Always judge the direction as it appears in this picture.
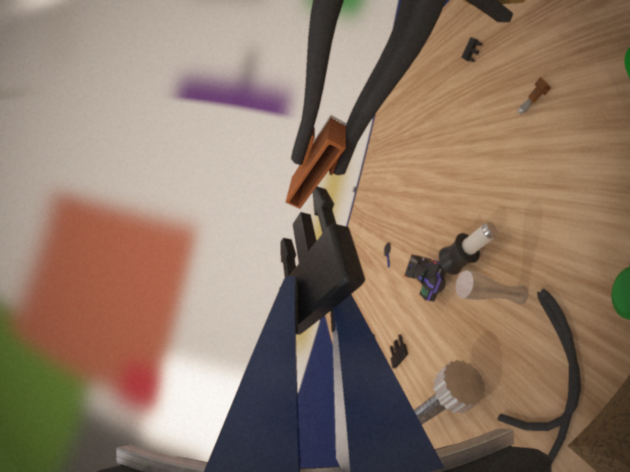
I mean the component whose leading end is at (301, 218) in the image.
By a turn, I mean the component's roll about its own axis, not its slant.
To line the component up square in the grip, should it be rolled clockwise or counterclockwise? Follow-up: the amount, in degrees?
Counterclockwise, 26 degrees

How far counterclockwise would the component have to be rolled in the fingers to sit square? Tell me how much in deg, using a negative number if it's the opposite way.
26
